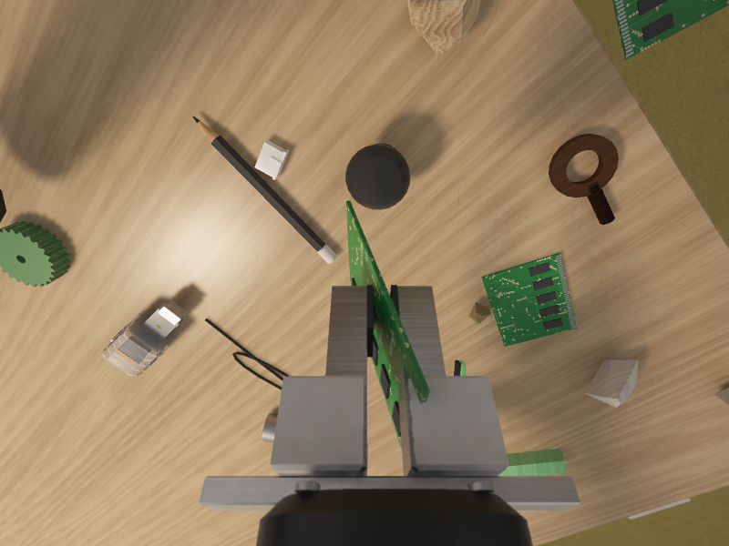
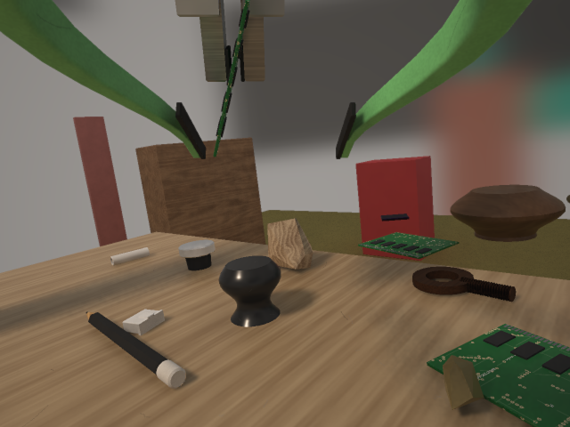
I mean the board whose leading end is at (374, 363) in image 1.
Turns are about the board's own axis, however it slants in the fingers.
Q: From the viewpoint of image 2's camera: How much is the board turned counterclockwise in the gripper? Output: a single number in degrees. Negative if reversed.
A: -16.2

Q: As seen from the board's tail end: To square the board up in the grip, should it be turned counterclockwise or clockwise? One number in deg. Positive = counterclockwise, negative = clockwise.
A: -16.2

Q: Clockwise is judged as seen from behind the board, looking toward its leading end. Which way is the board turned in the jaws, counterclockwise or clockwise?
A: Counterclockwise
